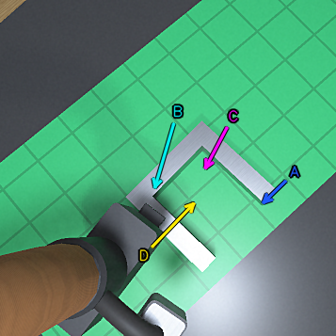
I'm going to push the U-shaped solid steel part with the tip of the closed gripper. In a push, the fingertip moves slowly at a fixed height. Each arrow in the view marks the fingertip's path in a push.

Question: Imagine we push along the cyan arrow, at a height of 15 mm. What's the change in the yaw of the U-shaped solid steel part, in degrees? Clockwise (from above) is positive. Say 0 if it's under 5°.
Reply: -12
